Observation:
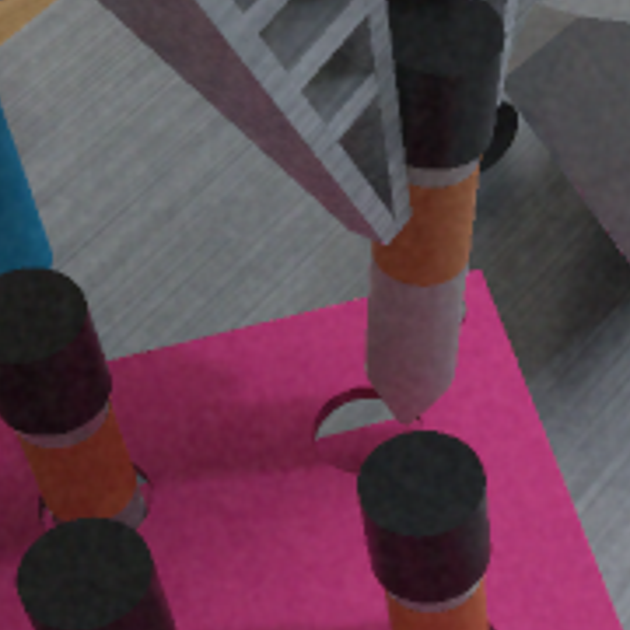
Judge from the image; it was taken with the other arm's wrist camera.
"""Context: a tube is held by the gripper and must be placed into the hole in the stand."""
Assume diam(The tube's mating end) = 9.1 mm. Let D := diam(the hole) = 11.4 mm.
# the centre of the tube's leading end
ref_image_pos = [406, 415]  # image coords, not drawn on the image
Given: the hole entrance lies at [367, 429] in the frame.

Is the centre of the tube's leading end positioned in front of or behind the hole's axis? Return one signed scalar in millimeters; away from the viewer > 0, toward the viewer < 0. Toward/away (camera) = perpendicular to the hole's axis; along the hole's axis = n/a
0

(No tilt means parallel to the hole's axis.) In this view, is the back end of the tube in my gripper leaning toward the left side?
No

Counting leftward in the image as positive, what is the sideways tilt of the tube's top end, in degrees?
-7°
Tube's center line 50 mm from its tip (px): [436, 59]
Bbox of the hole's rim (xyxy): [312, 386, 421, 474]
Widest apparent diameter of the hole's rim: 110 px
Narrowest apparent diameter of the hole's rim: 87 px
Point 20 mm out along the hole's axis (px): [348, 308]
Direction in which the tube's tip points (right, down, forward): [-0.17, 0.55, 0.82]
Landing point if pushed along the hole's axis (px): [407, 423]
